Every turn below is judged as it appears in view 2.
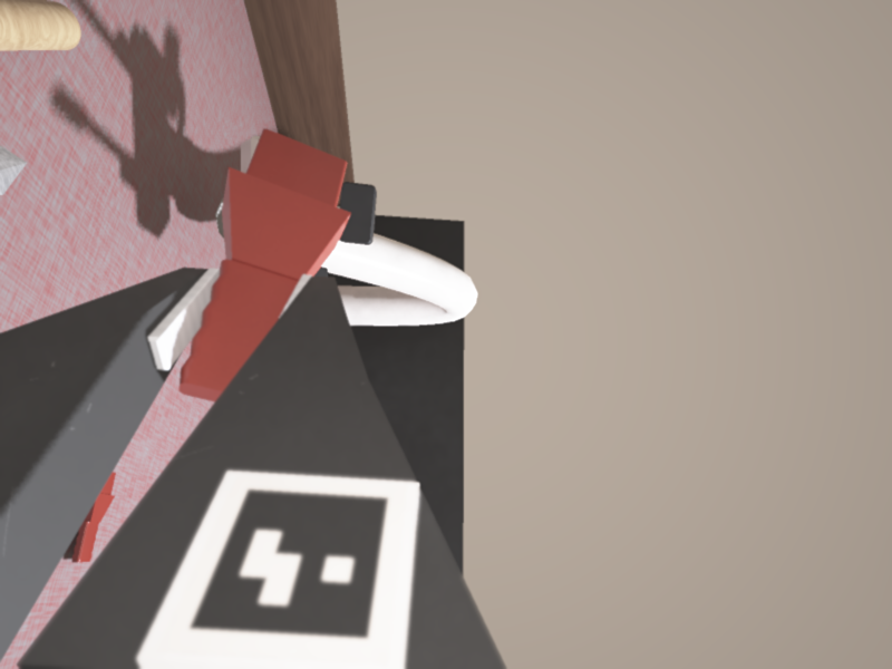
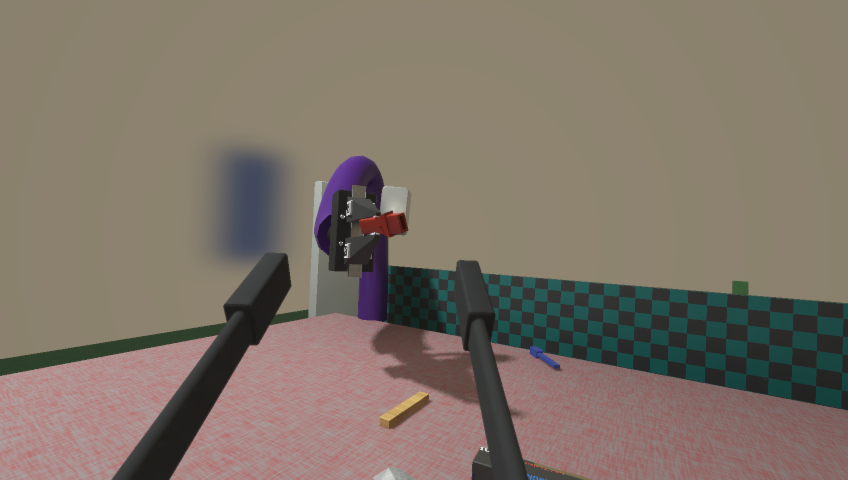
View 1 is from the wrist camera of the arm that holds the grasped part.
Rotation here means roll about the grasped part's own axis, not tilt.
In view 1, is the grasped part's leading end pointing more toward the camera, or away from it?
Away

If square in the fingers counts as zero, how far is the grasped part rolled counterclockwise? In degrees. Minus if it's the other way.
+23

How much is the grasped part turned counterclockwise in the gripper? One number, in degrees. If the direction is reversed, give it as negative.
+23
